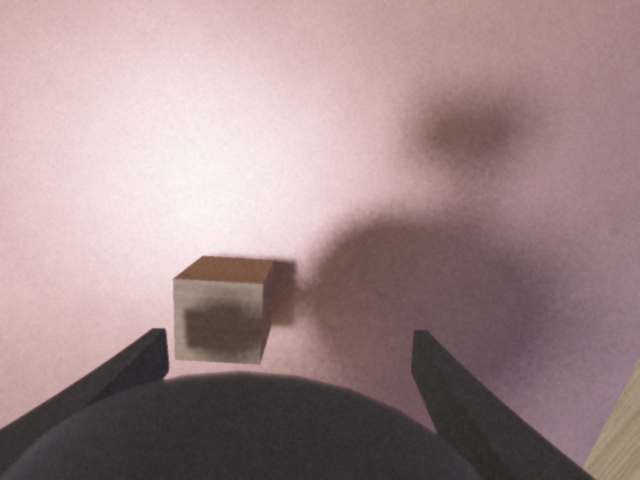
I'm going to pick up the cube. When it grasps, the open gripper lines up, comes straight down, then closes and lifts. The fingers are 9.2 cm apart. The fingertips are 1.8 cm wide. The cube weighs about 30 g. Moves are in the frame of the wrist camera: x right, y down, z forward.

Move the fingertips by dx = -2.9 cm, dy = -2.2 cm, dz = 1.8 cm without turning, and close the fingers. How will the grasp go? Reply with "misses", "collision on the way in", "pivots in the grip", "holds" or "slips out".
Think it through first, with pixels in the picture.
Open fingertips: (118, 284) and (333, 285)
Their height above the table: 3.0 cm
Way in: clear.
The fingers overlap it by 0.7 cm from their tips.
Width at the pads: 3.6 cm
Once gripped, the pads press on it head-on.
Weight: about 30 g
Center of mass: (228, 305), 1.4 cm horizontally from the middle of where it's gripped
The pads can hold that.
Answer: holds

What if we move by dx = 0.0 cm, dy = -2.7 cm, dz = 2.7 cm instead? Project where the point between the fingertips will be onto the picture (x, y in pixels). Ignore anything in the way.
(295, 270)

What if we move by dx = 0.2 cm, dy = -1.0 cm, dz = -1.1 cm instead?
(293, 331)

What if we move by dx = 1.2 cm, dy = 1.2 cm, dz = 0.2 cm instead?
(321, 378)

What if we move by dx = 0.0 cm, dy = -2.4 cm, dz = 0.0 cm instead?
(290, 286)

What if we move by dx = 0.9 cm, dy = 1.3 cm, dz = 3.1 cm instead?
(315, 356)

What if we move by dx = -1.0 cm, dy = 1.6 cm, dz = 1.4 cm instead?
(268, 378)

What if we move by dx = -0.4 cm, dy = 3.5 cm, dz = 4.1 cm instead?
(288, 394)
